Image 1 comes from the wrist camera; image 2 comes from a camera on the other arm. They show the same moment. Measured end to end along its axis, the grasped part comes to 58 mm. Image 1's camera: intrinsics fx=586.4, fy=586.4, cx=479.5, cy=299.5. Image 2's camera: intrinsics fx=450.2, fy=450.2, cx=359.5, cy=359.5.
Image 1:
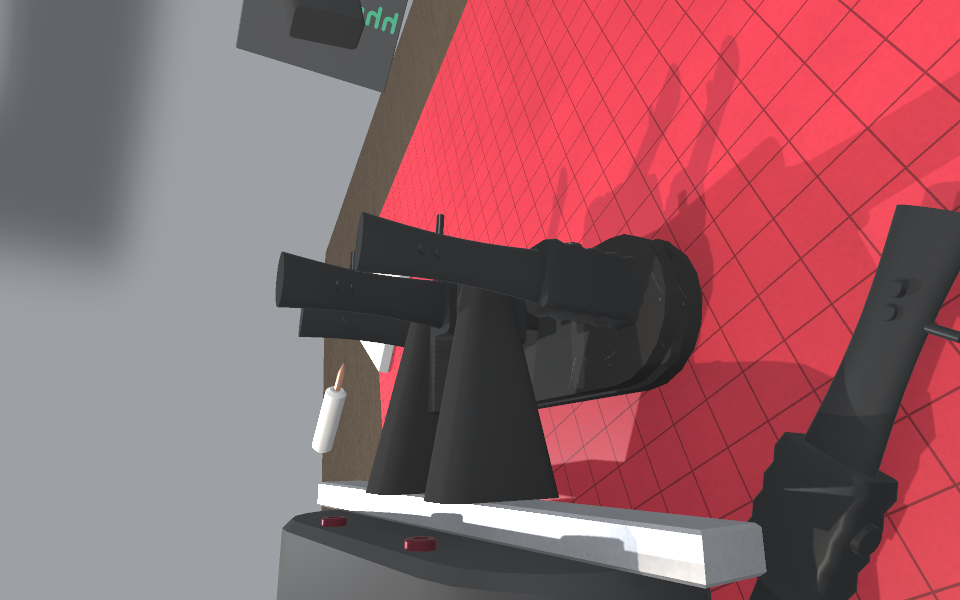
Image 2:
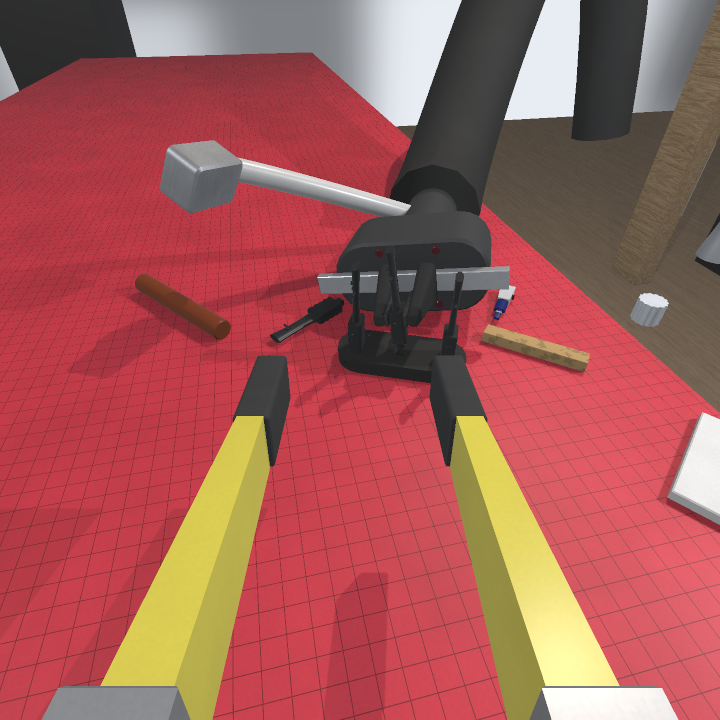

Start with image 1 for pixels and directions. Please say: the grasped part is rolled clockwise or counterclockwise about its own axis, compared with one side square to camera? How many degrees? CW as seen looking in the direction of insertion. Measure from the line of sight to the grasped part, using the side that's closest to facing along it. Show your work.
Across its tip, its midline runs from (532, 307) to (533, 332)
Square to the camera, that would run from (535, 307) to (531, 332)
So it's rolled about 17° counterclockwise
So: 17° counterclockwise

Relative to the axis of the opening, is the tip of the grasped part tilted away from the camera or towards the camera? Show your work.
If it were straight, the grasped part would be seen about 60° from end-on
It's seen about 50° from end-on
Its back end leans 60 - 50 = 10° towards the camera, so its tip points away from the camera
So: away
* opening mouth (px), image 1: (551, 322)
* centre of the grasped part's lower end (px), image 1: (533, 319)
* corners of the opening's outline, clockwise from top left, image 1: (545, 312), (556, 307), (556, 333), (546, 336)
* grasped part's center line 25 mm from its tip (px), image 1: (440, 304)
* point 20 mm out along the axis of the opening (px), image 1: (473, 309)
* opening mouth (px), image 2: (400, 352)
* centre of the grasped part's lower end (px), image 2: (401, 345)
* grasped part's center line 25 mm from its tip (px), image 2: (396, 307)
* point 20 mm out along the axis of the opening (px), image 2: (403, 323)
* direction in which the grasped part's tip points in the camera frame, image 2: [0.15, 0.81, 0.57]
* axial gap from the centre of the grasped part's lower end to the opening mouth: 4.8 mm
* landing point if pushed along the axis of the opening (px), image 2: (400, 352)
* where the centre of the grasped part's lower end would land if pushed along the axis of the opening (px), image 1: (550, 322)
